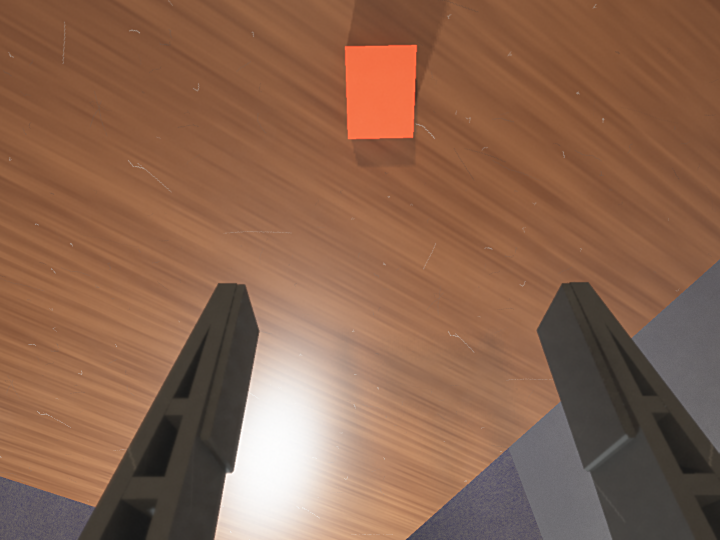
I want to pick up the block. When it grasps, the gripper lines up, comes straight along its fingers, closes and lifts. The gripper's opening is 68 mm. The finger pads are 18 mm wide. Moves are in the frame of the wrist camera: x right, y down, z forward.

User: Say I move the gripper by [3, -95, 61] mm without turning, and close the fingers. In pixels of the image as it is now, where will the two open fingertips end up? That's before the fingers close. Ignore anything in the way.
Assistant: [303, 40] and [484, 40]

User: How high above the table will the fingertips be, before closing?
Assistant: 19 mm

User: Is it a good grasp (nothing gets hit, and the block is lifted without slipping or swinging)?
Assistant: Yes.

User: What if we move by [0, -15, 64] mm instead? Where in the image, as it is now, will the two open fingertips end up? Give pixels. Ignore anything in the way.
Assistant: [296, 253] and [474, 253]

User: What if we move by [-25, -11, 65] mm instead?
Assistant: [230, 265] and [408, 264]

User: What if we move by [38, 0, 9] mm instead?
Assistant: [412, 304] and [680, 303]

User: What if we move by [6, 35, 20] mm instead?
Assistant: [291, 429] and [536, 427]
